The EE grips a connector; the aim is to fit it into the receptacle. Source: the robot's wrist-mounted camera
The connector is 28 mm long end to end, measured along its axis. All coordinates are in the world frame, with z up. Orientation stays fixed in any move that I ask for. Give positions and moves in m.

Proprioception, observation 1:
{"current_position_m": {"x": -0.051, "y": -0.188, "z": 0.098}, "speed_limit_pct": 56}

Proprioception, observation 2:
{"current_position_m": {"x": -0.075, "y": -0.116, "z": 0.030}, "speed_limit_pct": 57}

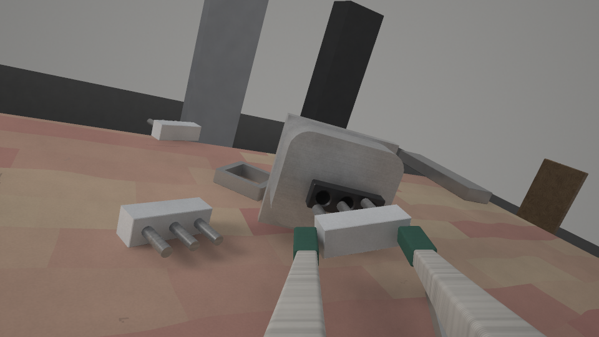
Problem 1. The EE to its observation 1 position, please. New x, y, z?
{"x": -0.051, "y": -0.188, "z": 0.098}

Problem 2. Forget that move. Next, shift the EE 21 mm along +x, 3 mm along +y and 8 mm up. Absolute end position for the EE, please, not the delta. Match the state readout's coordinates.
{"x": -0.054, "y": -0.113, "z": 0.038}

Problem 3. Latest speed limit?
57%
